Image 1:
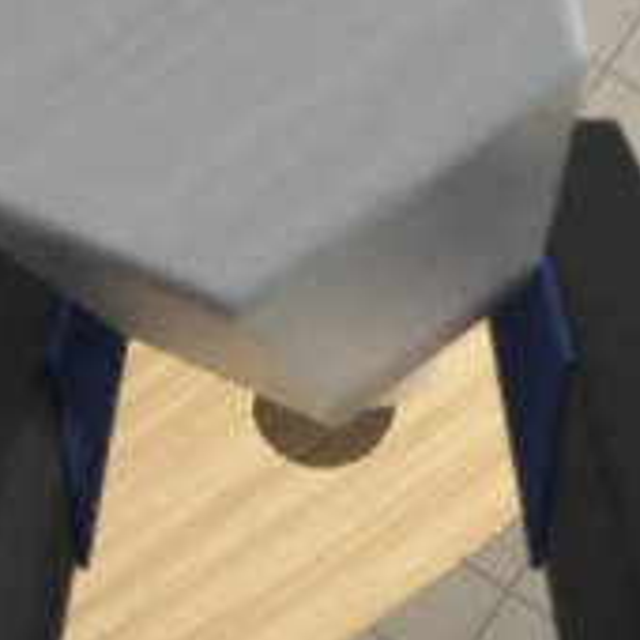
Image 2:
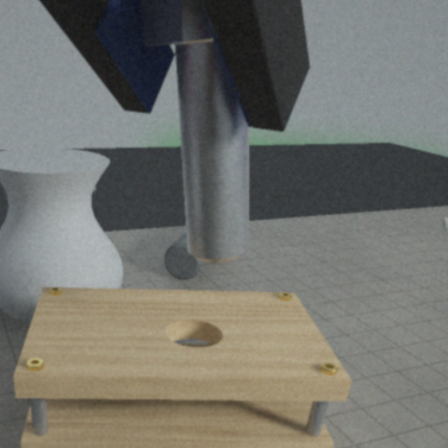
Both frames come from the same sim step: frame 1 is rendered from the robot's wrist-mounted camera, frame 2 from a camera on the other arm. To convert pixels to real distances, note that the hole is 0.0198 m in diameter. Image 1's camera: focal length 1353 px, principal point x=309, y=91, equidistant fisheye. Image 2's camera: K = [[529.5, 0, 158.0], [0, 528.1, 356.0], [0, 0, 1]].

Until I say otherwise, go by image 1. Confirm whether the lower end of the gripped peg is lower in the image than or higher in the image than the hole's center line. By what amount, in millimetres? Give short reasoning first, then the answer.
Tip at x=367, y=328, hole at x=323, y=396
Gap along the axis ≈ 29.2 mm
Pushed straight in, it lands at x=358, y=383
Its miss has a component of 13.4 px toward the top of the picture
Scale that way ≈ 7.21 px/mm
Offset = 13.4 / 7.21 = 1.9 mm
So: higher, 1.9 mm
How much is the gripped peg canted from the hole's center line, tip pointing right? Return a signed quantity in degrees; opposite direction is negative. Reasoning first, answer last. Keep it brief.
Tip at x=367, y=328
50 mm back along its center line: x=324, y=221
If it were straight, that would be at x=392, y=168
The difference has a component of 69.2 px left
At about 12.64 px/mm, that's 69.2 / 12.64 = 5.5 mm
Its rear end leans asin(5.5 / 50) = 6° that way, so its tip points right
So: 6
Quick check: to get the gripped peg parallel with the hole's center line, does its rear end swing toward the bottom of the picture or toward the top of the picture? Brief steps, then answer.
Tip at x=367, y=328
50 mm back along its center line: x=324, y=221
If it were straight, that would be at x=392, y=168
The difference has a component of 50.7 px toward the bottom of the picture
At about 11.85 px/mm, that's 50.7 / 11.85 = 4.3 mm
Its rear end leans asin(4.3 / 50) = 5° that way, so its tip points toward the top of the picture
So: up
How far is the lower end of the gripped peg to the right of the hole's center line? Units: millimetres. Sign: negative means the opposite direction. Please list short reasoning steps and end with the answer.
Tip at x=367, y=328, hole at x=323, y=396
Gap along the axis ≈ 29.2 mm
Pushed straight in, it lands at x=358, y=383
Its miss has a component of 35.3 px right
Scale that way ≈ 7.44 px/mm
Offset = 35.3 / 7.44 = 4.7 mm
So: 4.7
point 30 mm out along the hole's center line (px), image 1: x=326, y=342
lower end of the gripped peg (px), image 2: x=218, y=253
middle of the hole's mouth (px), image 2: x=194, y=333
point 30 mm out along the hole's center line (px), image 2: x=202, y=249
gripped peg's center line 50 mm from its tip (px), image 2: x=212, y=74
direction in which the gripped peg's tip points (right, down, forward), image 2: [0.09, 0.85, 0.53]
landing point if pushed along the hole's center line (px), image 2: x=209, y=335
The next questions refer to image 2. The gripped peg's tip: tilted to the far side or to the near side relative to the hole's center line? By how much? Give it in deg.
far side, 2°
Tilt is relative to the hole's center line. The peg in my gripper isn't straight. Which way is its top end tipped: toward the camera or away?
Toward the camera.
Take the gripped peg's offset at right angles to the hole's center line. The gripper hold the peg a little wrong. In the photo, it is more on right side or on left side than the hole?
Right side
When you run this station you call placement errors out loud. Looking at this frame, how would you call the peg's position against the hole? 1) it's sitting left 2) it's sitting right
2
